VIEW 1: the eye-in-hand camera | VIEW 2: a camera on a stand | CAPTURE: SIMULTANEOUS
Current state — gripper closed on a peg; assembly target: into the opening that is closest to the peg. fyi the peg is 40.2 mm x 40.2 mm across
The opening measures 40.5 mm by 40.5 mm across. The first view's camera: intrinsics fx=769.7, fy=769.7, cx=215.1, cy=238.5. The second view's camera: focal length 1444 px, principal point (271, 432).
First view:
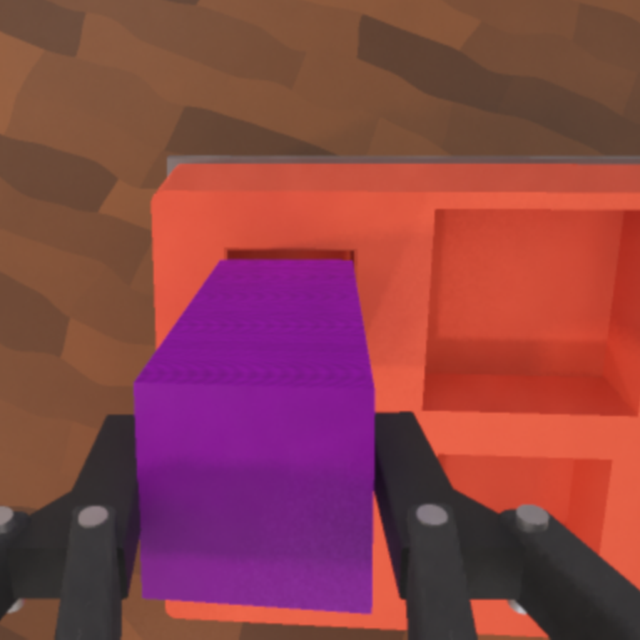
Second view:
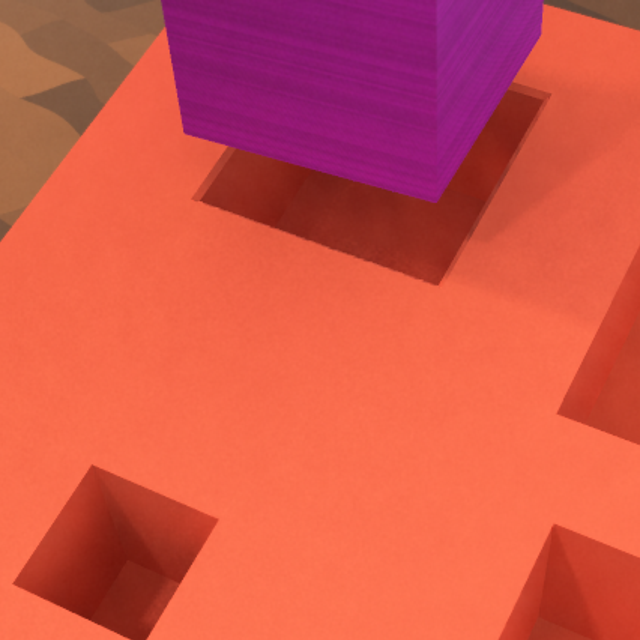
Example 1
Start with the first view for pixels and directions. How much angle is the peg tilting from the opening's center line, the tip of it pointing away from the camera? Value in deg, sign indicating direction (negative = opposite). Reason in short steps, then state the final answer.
Tip at (285, 323)
50 mm back along its center line: (275, 378)
If it were straight, that would be at (286, 398)
The difference has a component of 19.2 px towards the camera
At about 3.71 px/mm, that's 19.2 / 3.71 = 5.2 mm
Its rear end leans asin(5.2 / 50) = 6° that way, so its tip points away from the camera
Final answer: +6

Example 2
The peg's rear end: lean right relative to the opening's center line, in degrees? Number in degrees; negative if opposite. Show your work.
Tip at (285, 323)
50 mm back along its center line: (275, 378)
If it were straight, that would be at (286, 398)
The difference has a component of 10.9 px left
At about 4.07 px/mm, that's 10.9 / 4.07 = 2.7 mm
Its rear end leans asin(2.7 / 50) = 3° that way, so its tip points right
Final answer: -3

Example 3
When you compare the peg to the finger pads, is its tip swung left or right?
right

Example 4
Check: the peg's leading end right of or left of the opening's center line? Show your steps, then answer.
Tip at (285, 323), opening at (289, 310)
Gap along the axis ≈ 12.5 mm
Pushed straight in, it lands at (285, 309)
Its miss has a component of 3.7 px left
Scale that way ≈ 3.09 px/mm
Offset = 3.7 / 3.09 = 1.2 mm
Final answer: left

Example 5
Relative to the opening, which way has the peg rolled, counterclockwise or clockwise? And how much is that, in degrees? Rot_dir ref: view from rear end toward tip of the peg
counterclockwise, 1°

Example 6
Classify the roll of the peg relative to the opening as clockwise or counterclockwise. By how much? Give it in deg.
counterclockwise, 1°
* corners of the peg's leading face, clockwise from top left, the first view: (220, 259), (352, 260), (351, 387), (222, 383)
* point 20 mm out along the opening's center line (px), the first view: (290, 334)
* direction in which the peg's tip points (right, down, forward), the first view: [0.14, -0.16, 0.98]
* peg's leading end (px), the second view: (365, 83)
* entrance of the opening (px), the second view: (373, 146)
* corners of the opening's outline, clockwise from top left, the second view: (316, 27), (544, 96), (438, 281), (198, 197)
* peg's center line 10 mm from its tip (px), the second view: (362, 27)
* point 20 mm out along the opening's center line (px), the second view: (369, 50)
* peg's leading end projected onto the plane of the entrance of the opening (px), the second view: (367, 141)

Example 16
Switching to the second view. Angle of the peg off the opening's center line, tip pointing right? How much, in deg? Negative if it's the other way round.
0
